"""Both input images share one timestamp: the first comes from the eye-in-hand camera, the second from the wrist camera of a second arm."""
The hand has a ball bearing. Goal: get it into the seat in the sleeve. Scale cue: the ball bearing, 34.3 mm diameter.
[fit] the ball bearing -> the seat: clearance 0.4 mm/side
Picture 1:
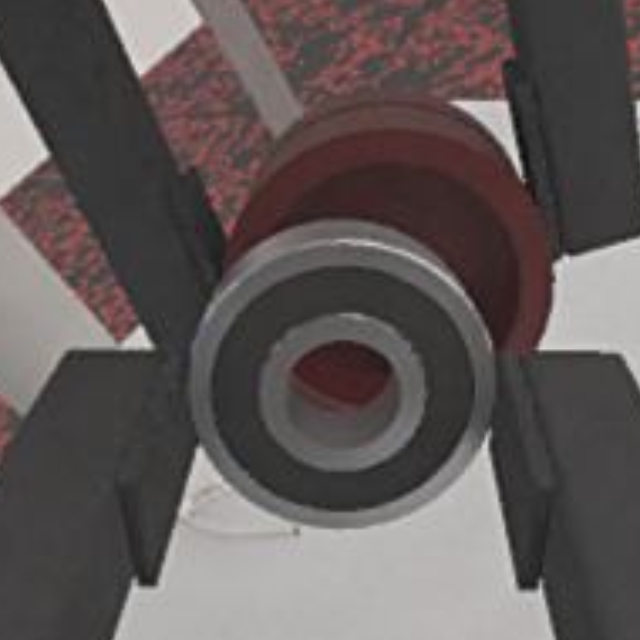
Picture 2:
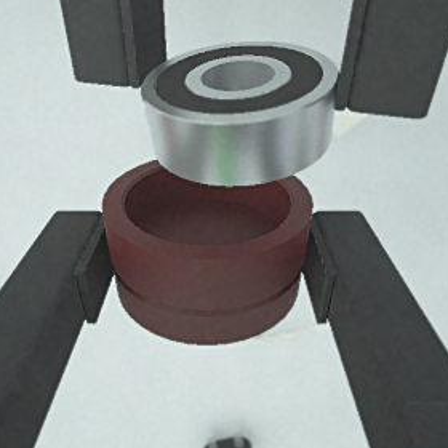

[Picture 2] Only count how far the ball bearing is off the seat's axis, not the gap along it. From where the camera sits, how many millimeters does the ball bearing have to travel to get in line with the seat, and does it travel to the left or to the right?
6.4 mm, to the left
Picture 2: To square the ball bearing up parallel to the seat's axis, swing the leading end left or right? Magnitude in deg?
left, 5.7°
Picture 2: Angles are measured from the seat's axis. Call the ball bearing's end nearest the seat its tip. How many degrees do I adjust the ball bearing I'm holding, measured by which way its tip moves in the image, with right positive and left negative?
-5.7°
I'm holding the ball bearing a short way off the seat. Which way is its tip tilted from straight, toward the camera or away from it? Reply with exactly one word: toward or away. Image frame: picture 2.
away
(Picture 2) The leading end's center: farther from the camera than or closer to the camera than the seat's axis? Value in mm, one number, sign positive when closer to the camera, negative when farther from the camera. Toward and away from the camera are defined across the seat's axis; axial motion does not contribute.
-0.5
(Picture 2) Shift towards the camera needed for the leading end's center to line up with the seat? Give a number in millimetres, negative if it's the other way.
0.5
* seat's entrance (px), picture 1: (387,299)
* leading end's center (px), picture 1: (340,362)
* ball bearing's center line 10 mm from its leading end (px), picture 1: (342,392)
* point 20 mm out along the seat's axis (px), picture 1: (390,373)
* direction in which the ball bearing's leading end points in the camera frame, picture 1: [-0.04, -0.42, 0.91]
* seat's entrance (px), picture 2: (208,195)
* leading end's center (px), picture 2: (240,133)
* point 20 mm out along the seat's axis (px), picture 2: (207,98)
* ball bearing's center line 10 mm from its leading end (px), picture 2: (237,81)
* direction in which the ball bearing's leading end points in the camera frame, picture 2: [0.09, 0.70, 0.70]
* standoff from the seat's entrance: 13.3 mm
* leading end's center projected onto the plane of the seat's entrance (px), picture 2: (238,194)
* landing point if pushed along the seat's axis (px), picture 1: (342,315)
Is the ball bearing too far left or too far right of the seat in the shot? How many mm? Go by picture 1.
Left, 5.9 mm
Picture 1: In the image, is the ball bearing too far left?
Yes
